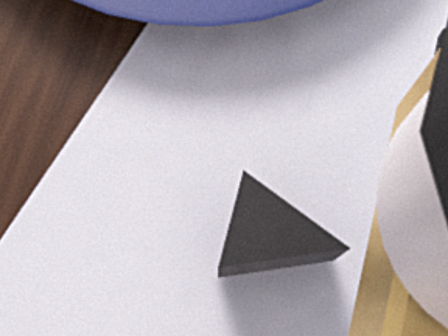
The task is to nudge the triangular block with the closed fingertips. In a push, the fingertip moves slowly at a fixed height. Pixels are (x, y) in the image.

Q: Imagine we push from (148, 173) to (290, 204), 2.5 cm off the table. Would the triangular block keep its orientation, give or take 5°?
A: No.
